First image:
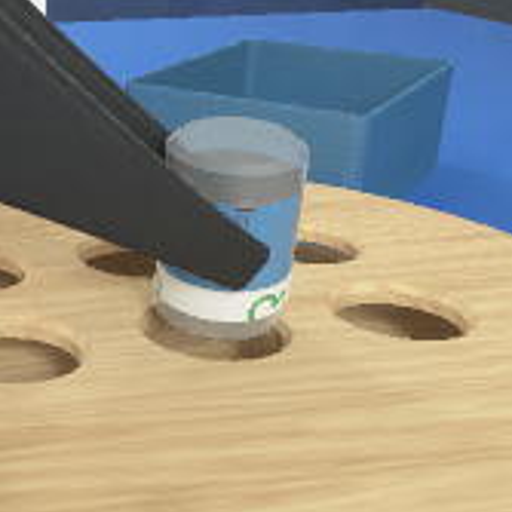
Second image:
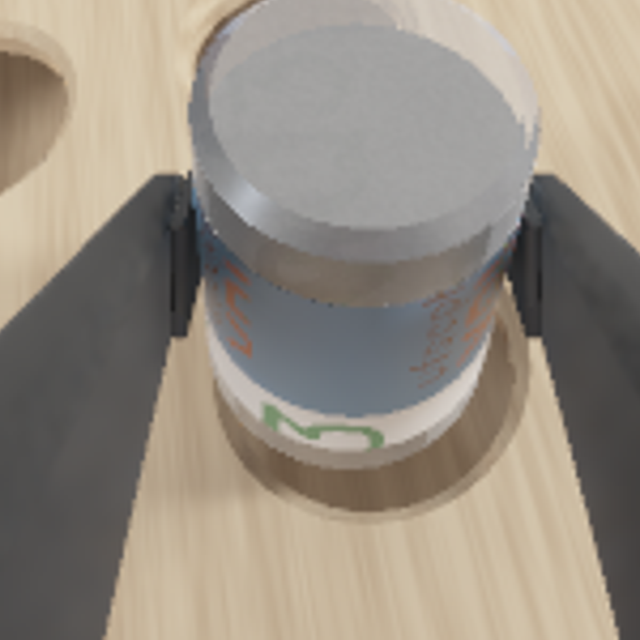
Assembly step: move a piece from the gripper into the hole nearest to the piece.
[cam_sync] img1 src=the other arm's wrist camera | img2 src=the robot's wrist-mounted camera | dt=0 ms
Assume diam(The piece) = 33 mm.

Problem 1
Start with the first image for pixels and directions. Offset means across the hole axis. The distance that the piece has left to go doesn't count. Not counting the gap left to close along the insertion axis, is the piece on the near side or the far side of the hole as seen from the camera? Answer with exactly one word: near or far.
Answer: far
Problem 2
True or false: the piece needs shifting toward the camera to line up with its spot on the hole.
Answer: True
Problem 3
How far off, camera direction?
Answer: 2.9 mm too far from the camera.
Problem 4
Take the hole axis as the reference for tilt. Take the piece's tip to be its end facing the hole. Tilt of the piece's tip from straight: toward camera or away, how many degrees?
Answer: Away, 8°
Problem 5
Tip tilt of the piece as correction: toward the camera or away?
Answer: As correction, the tip should be tilted 8° toward the camera.
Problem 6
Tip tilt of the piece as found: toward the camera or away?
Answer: As found, the tip is tilted 8° away from the camera.
